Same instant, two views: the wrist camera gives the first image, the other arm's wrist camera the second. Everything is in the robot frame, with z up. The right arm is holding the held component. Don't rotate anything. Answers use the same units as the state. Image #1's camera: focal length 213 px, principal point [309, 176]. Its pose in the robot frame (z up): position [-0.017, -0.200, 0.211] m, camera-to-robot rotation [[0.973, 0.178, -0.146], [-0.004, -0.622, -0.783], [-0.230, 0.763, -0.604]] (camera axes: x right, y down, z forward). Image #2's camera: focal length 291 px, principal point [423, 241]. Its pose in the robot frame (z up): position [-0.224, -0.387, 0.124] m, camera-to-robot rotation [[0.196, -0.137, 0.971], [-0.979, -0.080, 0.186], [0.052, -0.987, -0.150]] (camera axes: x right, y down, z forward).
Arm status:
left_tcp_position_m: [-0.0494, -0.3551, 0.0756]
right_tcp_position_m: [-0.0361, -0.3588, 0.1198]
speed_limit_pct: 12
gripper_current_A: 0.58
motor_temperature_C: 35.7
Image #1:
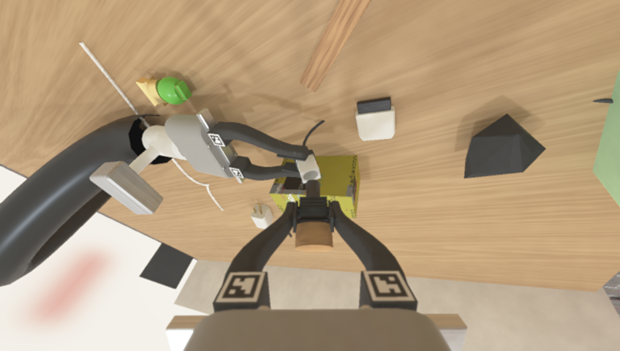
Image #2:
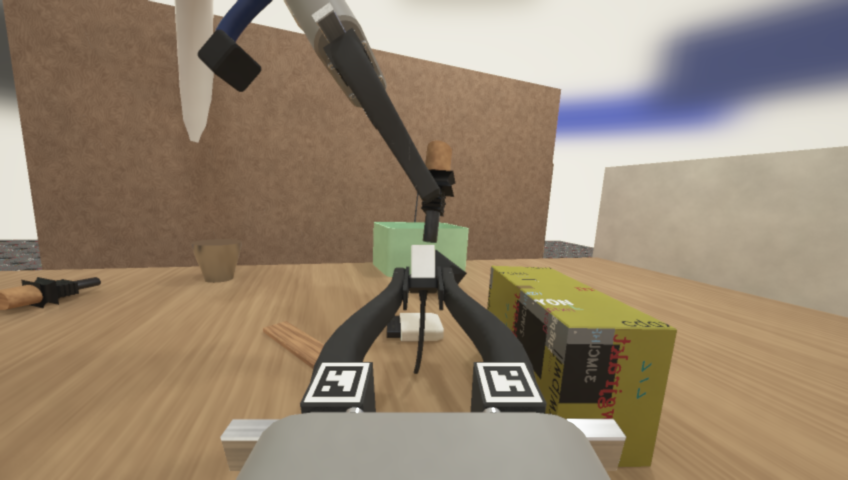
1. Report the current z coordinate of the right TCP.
0.1198 m
